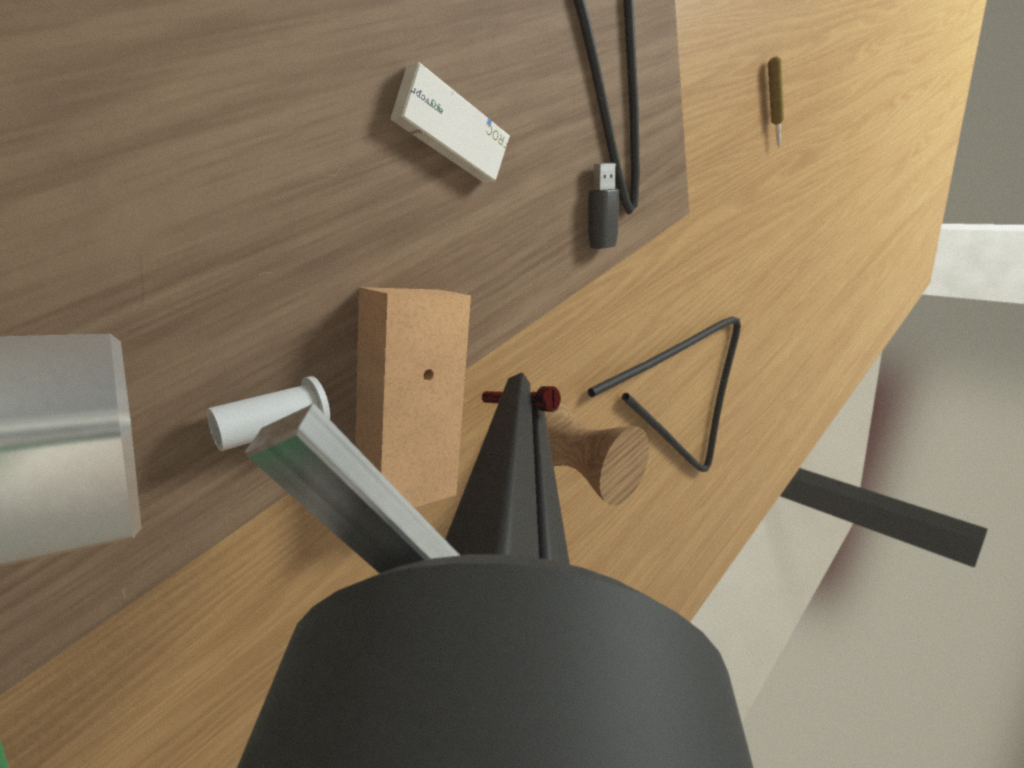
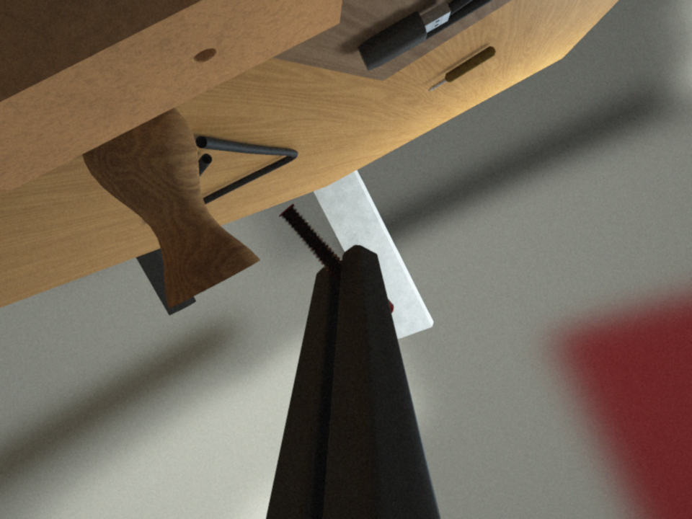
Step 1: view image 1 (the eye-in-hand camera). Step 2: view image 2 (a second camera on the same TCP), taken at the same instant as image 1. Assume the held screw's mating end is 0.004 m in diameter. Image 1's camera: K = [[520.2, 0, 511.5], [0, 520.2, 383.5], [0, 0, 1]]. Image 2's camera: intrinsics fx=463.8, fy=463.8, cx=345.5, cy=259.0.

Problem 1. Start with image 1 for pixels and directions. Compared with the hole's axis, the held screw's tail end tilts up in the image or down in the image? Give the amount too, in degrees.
up, 13 degrees
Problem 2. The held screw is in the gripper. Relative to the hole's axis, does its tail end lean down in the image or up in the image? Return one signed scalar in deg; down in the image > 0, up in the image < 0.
-13
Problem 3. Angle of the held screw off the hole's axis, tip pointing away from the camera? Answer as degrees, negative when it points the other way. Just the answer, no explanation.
4
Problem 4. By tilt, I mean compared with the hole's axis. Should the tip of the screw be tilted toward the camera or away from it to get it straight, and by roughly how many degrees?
Toward the camera, 4°
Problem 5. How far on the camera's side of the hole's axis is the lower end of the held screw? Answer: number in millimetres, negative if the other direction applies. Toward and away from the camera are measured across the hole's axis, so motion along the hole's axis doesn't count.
0
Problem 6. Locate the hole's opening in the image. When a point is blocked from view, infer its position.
(428, 375)
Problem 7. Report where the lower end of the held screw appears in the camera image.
(485, 397)
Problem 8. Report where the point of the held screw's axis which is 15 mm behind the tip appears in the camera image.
(518, 397)
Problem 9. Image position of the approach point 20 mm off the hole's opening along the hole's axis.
(461, 388)
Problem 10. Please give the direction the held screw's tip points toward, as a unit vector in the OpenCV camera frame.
[-0.70, 0.00, 0.71]
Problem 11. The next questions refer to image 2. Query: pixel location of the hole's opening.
(204, 55)
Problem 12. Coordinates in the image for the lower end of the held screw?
(285, 209)
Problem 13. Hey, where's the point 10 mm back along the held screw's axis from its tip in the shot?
(319, 247)
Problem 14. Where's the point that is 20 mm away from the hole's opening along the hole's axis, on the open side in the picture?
(255, 152)
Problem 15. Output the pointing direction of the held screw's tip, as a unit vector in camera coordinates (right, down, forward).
[-0.65, -0.75, -0.13]
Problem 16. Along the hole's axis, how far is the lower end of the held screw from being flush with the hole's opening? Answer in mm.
32 mm
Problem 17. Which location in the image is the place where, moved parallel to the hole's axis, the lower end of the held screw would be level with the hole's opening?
(204, 55)
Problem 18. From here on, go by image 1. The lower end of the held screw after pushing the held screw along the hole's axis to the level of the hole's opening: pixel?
(428, 375)
